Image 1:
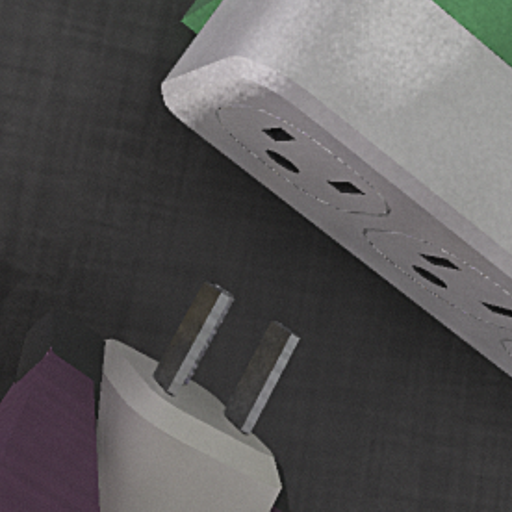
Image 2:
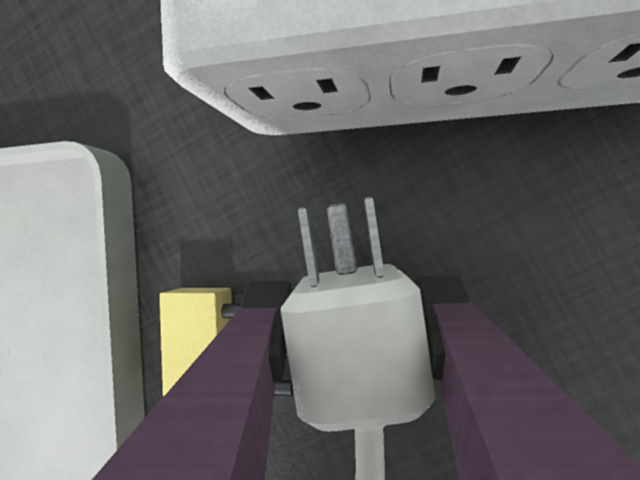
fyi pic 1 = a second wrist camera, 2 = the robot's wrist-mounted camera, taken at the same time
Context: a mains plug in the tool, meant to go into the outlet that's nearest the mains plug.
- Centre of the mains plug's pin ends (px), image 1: [238, 298]
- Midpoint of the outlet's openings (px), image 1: [297, 161]
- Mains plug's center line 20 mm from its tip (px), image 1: [170, 422]
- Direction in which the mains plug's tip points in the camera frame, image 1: [0.50, -0.85, 0.18]
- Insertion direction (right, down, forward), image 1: [0.57, -0.78, 0.25]
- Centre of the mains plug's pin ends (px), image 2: [335, 203]
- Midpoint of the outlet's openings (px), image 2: [300, 97]
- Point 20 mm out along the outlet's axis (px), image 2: [304, 198]
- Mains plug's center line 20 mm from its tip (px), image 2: [350, 298]
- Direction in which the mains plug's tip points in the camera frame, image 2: [-0.15, -0.99, -0.04]
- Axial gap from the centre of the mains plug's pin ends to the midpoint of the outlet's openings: 21 mm
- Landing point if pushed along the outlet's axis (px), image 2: [331, 101]
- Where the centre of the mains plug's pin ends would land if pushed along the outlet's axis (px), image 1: [313, 182]

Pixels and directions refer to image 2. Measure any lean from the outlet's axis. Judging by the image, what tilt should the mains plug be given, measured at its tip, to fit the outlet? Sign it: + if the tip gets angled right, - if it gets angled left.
6.3°

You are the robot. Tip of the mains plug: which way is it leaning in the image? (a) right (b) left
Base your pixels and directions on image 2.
b

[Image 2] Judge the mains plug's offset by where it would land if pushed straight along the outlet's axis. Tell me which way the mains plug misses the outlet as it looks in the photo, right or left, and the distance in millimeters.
Right, 6 millimeters

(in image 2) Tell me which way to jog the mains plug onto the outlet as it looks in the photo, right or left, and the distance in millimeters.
Left, 6 millimeters

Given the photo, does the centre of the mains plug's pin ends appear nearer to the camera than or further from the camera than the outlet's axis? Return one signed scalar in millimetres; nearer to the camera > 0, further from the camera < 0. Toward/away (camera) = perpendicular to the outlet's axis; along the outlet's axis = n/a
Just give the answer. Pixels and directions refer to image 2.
-3

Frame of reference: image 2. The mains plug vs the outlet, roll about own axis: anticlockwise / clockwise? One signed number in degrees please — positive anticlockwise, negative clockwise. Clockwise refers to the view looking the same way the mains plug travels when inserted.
-7.5

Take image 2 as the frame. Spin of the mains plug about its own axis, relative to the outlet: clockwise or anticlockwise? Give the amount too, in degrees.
Clockwise, 7.5°

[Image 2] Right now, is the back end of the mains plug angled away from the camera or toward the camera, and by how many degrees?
Away from the camera, 1.8 degrees

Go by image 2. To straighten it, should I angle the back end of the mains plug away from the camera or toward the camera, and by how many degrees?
Toward the camera, 1.8 degrees

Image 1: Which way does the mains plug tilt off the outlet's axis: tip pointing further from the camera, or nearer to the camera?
Nearer

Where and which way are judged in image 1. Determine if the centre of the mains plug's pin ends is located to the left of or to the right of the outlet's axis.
Right
